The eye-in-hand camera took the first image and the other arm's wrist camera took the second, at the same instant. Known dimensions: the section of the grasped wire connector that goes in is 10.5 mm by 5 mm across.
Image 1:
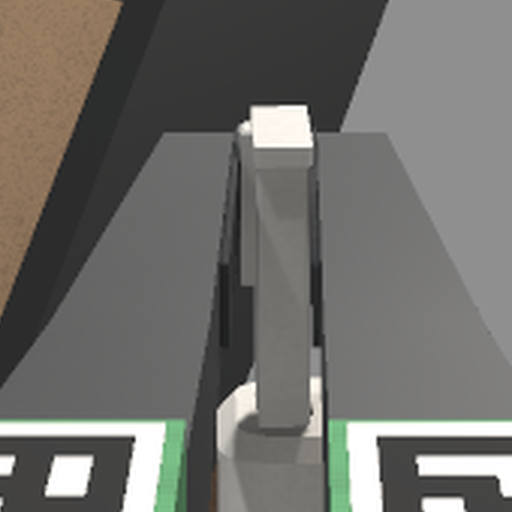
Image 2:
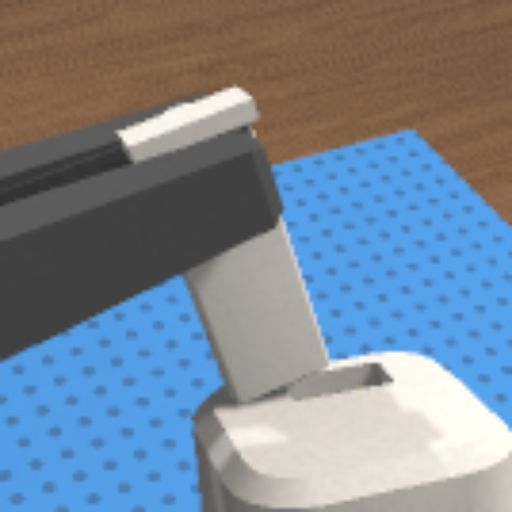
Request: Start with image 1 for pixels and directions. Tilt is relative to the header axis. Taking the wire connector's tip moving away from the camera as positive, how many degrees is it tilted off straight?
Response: 14°
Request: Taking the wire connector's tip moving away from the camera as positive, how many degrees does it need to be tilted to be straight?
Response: -14°
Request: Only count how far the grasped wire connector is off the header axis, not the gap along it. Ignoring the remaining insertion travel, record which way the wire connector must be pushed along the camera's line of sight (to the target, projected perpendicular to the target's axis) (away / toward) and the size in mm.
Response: Away, 6.1 mm
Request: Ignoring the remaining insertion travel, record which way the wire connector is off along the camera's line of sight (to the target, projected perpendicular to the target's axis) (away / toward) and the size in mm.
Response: Toward, 6.1 mm
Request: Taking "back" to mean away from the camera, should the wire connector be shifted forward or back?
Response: back
